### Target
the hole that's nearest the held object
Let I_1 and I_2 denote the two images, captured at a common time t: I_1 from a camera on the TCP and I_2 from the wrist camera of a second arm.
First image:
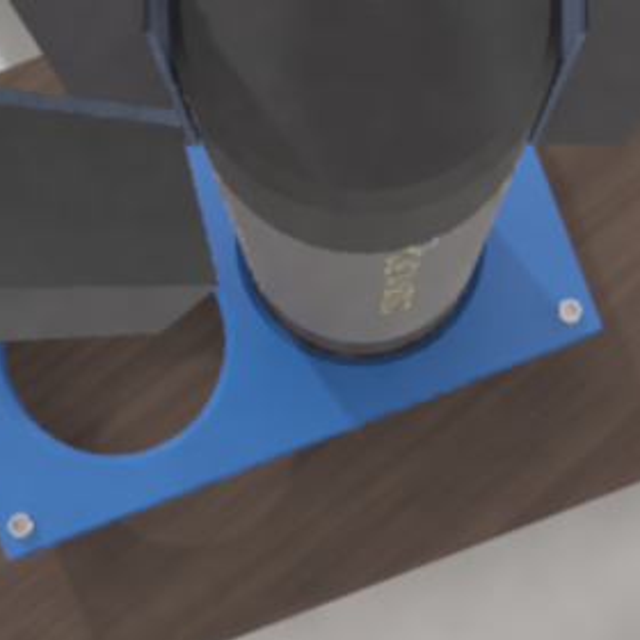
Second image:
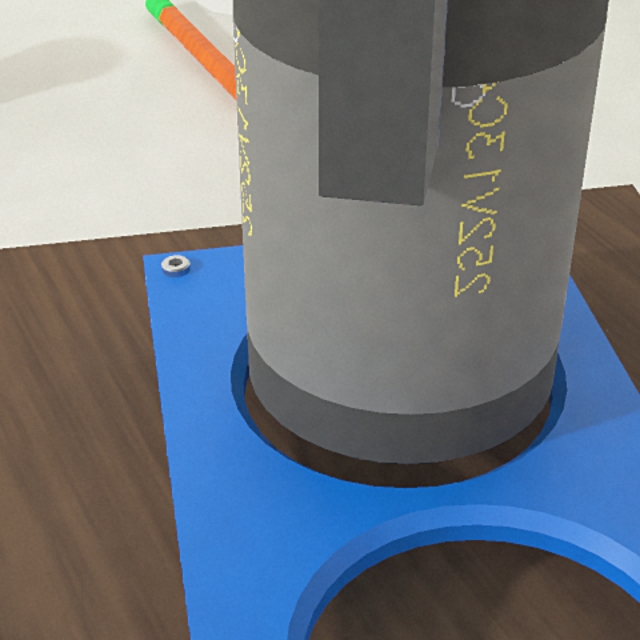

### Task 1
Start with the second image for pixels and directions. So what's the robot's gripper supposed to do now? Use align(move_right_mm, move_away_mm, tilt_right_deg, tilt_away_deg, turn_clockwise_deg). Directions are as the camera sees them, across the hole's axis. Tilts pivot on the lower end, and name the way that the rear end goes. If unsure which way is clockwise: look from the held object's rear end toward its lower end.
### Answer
align(-0.4, -0.1, 0, 0, 0)
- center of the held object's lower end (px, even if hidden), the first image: (361, 241)
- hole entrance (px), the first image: (360, 240)
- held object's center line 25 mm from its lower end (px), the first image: (362, 190)
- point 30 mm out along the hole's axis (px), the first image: (361, 176)
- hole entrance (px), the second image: (396, 372)
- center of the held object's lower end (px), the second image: (399, 370)
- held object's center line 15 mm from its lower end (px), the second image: (403, 293)
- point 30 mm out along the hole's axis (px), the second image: (404, 209)
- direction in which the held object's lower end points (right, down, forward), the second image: [0.03, 0.78, 0.63]
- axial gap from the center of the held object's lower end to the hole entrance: 0.2 mm
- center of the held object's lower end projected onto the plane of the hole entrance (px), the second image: (399, 371)
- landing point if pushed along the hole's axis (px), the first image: (361, 242)
